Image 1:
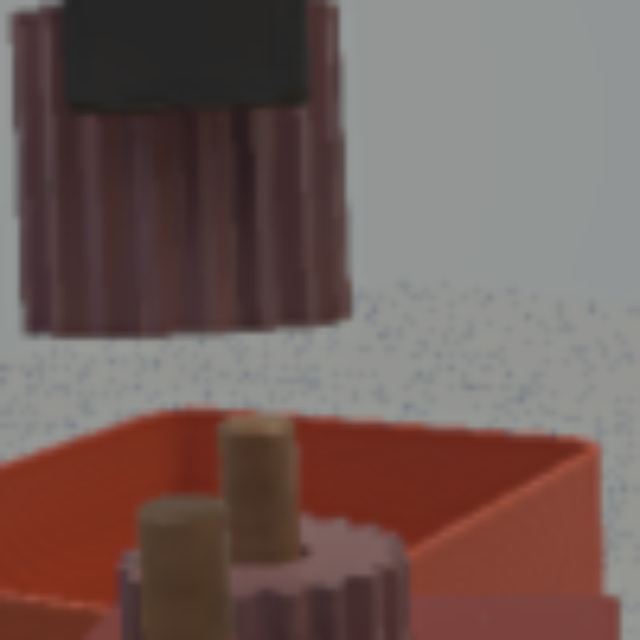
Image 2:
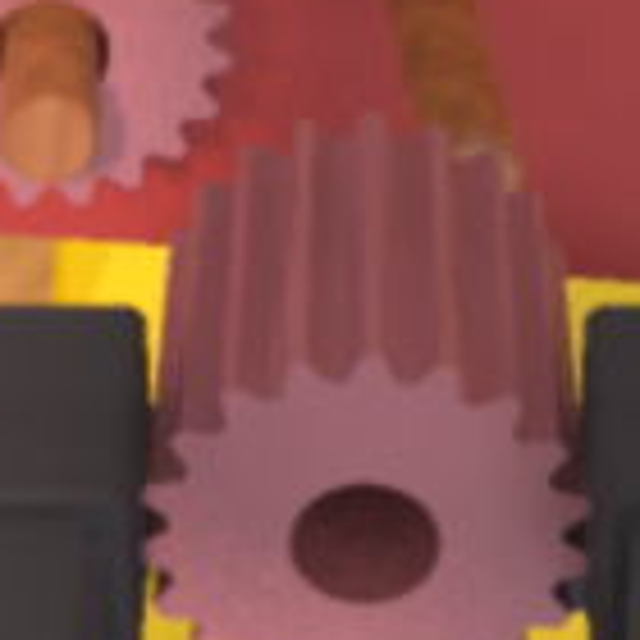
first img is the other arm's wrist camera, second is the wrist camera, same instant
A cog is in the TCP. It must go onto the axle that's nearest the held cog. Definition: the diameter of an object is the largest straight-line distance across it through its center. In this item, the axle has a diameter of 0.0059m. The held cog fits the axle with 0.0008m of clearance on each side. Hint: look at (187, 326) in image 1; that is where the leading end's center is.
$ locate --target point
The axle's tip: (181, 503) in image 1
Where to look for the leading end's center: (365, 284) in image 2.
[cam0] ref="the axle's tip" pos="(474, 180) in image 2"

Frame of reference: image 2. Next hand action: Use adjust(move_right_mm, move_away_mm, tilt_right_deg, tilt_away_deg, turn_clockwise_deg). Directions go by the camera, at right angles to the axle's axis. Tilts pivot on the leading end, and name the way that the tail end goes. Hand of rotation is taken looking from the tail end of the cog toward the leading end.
adjust(7.4, 1.7, 5, 1, 0)
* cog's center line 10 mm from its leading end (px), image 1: (181, 179)
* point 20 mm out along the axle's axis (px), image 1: (166, 196)
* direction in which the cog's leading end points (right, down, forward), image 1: [0.04, 1.00, -0.03]
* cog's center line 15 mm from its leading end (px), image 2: (364, 457)
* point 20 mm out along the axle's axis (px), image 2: (524, 389)
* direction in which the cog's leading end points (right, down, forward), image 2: [0.00, -0.39, 0.92]
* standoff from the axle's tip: 10.3 mm
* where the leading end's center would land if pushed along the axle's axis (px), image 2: (348, 181)
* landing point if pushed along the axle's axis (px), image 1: (195, 475)

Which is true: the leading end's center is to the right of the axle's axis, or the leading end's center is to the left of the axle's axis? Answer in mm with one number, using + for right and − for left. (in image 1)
1.0

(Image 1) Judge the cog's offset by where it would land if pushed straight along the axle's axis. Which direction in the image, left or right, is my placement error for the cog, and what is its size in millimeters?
Right, 1.0 mm
